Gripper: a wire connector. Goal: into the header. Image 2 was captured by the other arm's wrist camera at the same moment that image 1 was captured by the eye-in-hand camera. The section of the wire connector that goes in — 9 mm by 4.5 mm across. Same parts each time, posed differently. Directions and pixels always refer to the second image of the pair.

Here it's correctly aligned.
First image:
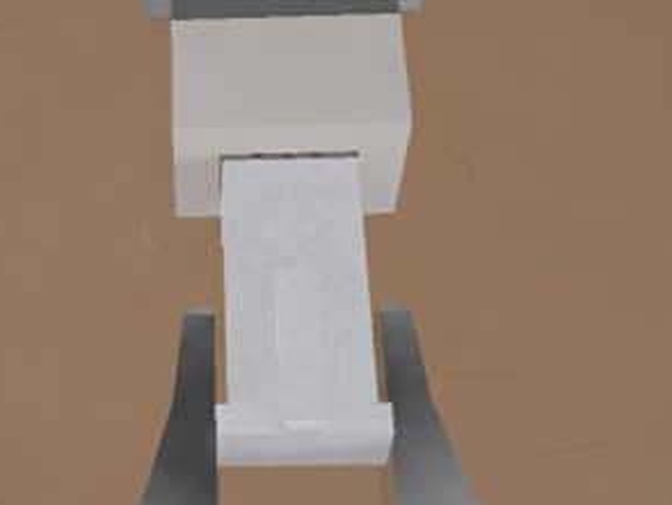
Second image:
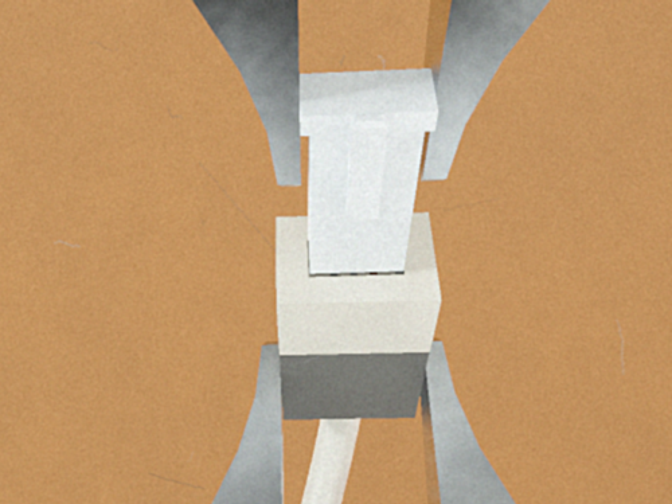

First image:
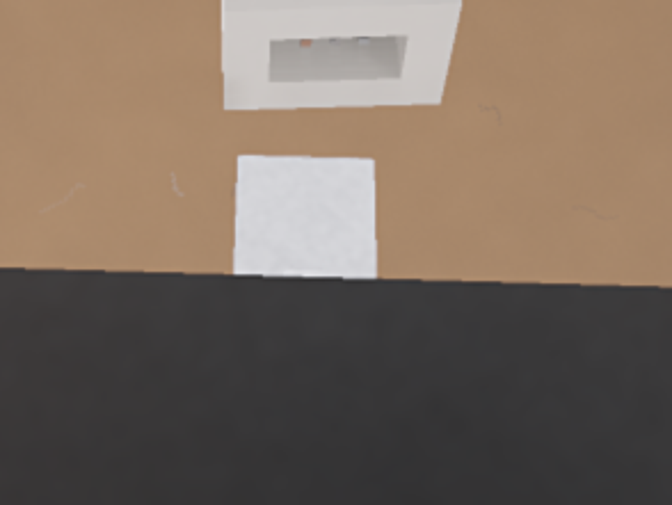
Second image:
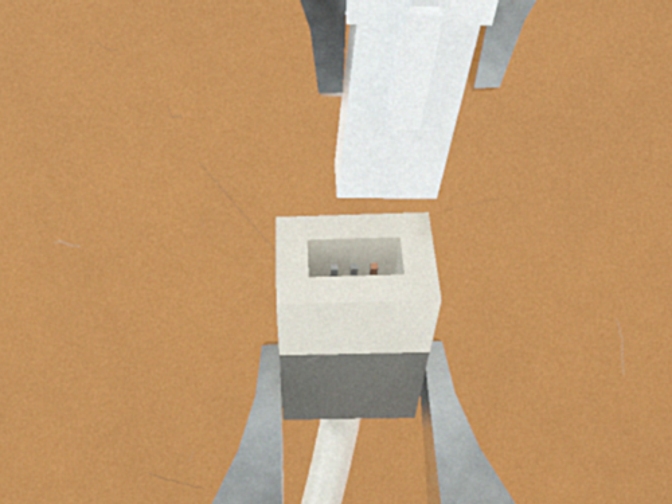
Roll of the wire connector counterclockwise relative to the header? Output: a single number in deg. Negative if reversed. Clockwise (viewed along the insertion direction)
0
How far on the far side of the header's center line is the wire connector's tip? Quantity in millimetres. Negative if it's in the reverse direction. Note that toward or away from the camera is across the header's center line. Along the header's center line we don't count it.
+2.9
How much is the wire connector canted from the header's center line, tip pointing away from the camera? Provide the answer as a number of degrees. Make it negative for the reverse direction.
-2
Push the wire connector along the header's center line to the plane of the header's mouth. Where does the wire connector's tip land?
(378, 236)
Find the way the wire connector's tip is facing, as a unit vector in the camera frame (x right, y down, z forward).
[0.01, 0.59, 0.81]
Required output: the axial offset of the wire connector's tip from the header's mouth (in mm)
7.6 mm

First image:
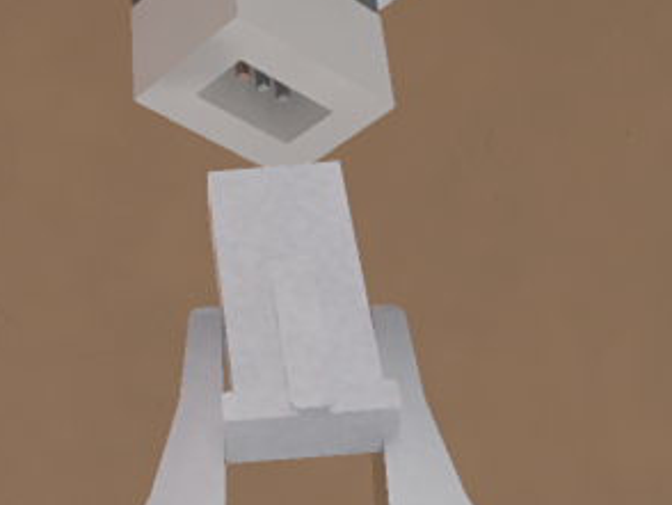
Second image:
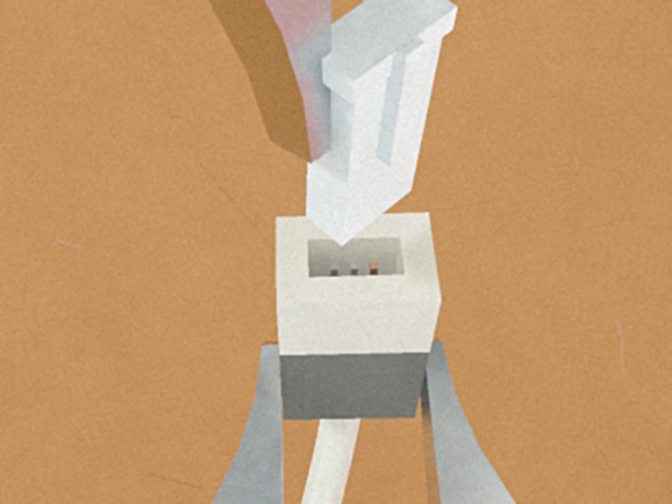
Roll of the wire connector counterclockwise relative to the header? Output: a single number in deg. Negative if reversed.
+43
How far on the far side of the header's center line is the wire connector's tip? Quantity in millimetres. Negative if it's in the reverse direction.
0.0
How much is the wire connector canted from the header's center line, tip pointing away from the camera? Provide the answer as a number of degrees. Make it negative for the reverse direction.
+5
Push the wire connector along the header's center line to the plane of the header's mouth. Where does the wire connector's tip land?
(354, 256)
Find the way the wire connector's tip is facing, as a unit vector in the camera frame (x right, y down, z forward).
[0.05, 0.50, 0.87]
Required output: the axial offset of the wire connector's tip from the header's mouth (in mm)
7.4 mm

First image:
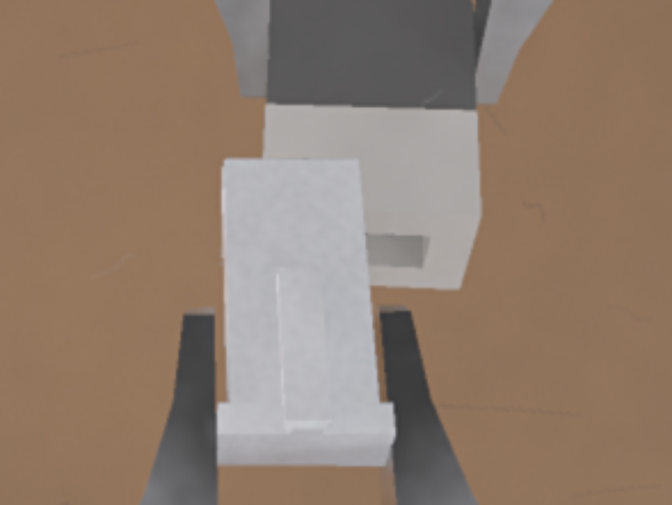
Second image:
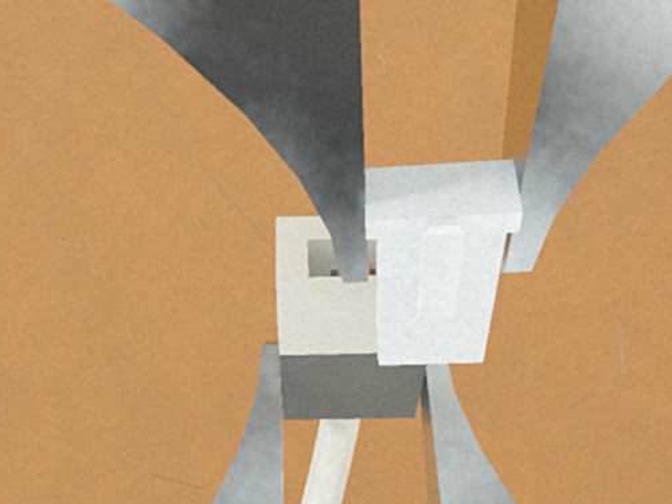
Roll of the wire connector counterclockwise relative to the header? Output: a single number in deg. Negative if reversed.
-2
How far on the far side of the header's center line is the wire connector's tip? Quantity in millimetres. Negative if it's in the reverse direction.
-9.4
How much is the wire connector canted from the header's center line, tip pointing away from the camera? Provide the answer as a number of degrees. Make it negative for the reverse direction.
+1
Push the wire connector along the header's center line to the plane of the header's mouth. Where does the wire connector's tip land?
(427, 347)
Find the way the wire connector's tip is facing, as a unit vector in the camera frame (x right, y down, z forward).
[0.14, 0.55, 0.82]
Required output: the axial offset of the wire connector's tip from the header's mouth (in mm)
0.5 mm
